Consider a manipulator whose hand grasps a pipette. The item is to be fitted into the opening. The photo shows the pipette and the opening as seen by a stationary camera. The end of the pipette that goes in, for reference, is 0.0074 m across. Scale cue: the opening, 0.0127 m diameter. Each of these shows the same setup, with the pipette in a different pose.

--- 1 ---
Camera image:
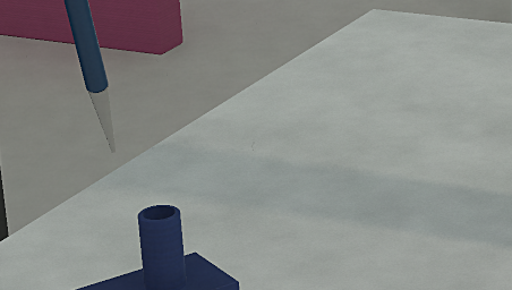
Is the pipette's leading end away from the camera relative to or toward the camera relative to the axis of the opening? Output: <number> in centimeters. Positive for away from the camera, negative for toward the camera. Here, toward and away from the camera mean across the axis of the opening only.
-0.47
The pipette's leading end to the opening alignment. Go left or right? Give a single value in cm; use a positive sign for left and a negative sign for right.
-1.45
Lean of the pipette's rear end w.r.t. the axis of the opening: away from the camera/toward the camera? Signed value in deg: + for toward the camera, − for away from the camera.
11
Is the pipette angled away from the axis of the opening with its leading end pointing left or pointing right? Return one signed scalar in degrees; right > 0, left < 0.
7
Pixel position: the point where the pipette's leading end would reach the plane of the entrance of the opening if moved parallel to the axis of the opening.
(120, 222)
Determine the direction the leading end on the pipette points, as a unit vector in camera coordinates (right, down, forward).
[0.13, 0.87, 0.48]
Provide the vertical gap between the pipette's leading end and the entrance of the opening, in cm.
2.85 cm

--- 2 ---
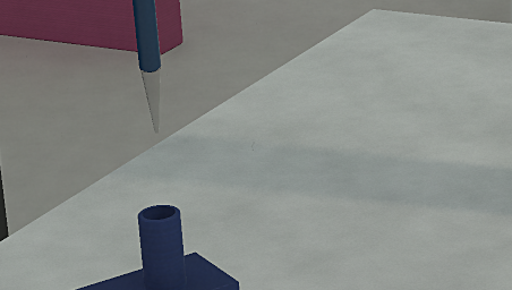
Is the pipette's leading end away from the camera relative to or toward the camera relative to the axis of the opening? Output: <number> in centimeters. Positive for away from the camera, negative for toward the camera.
1.00
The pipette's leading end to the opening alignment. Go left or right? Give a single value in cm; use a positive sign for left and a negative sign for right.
0.20
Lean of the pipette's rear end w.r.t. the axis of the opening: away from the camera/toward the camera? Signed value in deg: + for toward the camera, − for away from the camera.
10
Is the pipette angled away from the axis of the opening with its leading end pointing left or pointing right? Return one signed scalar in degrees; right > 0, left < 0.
0
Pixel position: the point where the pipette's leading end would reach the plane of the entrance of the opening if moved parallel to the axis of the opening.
(163, 202)
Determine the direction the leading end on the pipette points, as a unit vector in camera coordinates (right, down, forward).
[0.02, 0.89, 0.46]
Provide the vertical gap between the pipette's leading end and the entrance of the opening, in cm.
2.90 cm

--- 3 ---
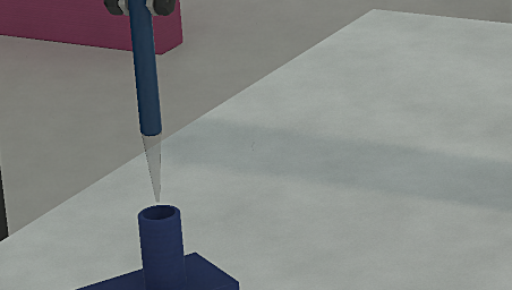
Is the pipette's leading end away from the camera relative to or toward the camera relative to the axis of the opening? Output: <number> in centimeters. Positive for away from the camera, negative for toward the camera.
0.00
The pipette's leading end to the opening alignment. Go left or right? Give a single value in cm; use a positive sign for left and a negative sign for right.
0.00
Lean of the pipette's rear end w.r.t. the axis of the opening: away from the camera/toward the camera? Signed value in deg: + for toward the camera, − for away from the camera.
0
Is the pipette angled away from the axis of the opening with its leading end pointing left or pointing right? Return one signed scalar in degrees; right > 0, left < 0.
0
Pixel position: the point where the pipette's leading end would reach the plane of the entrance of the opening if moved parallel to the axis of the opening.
(158, 212)
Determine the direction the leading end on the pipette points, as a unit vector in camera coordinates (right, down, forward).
[0.04, 0.95, 0.30]
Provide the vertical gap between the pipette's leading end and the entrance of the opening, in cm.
0.48 cm

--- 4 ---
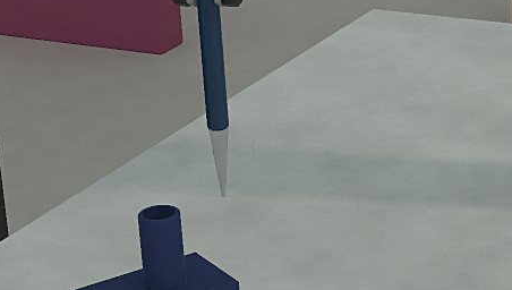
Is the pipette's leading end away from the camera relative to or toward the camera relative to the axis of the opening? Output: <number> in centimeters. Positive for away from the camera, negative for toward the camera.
-0.66
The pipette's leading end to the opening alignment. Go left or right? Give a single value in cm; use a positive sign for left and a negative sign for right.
2.48
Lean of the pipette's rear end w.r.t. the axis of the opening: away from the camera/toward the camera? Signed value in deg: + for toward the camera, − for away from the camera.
0
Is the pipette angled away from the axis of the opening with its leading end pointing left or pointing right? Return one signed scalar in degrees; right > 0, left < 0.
0
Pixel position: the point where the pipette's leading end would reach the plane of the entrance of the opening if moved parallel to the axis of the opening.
(225, 213)
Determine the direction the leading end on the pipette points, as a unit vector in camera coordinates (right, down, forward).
[0.04, 0.95, 0.30]
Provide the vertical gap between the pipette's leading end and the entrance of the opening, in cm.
0.68 cm

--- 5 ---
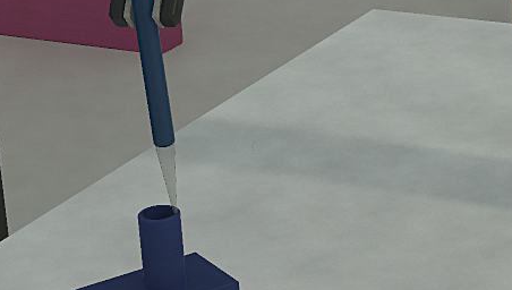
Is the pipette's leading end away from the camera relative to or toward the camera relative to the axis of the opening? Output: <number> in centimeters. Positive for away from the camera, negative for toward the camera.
-0.14
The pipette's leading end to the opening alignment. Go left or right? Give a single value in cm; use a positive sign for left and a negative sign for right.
0.61
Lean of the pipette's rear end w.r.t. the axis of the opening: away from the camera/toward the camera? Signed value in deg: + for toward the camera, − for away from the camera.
-1
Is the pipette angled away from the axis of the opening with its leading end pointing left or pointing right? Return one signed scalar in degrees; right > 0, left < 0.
3
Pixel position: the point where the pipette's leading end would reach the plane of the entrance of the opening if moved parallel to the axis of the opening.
(175, 212)
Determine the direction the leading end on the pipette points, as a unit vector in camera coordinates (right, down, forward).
[0.10, 0.95, 0.29]
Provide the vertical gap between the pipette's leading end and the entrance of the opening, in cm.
0.02 cm

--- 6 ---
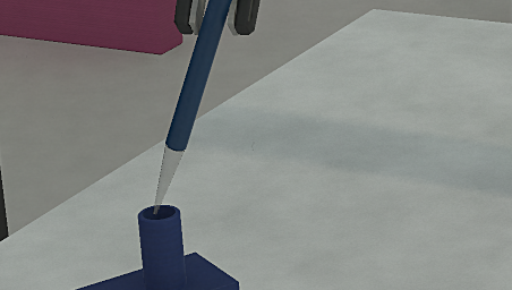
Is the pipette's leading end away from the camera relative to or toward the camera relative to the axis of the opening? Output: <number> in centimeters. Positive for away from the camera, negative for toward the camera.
-0.42
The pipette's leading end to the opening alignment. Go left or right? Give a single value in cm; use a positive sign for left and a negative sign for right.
-0.16
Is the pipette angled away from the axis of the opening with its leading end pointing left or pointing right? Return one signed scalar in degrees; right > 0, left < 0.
-21
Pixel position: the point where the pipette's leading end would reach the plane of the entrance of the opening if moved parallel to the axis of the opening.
(155, 217)
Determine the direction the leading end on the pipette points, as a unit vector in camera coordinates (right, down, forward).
[-0.31, 0.92, 0.26]
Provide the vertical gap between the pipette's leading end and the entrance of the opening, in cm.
0.17 cm

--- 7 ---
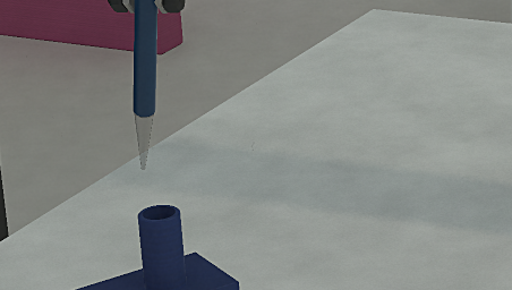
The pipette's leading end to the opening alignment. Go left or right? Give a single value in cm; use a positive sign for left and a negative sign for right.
-0.43
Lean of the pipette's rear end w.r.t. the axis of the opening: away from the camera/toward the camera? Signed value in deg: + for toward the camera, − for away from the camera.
20
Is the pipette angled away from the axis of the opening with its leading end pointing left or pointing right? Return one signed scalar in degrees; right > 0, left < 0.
-5
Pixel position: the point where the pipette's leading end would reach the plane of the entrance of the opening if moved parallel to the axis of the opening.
(147, 214)
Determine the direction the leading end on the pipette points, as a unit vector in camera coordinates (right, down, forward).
[-0.10, 0.80, 0.59]
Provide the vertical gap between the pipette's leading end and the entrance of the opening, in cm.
1.85 cm

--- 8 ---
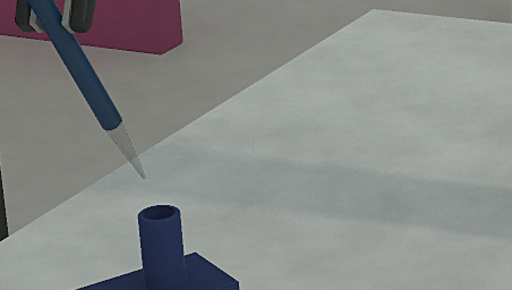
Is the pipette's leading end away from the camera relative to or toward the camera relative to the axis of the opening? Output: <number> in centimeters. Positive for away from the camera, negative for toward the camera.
0.73
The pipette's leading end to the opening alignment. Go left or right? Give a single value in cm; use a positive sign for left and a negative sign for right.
-0.43
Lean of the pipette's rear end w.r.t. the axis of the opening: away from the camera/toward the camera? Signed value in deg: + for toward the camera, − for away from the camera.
15
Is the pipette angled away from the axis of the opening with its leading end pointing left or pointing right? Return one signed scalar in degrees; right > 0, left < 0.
20
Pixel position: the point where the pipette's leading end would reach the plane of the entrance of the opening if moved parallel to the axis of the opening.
(146, 206)
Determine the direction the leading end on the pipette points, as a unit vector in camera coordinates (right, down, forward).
[0.34, 0.76, 0.55]
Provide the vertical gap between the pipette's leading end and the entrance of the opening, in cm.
1.20 cm
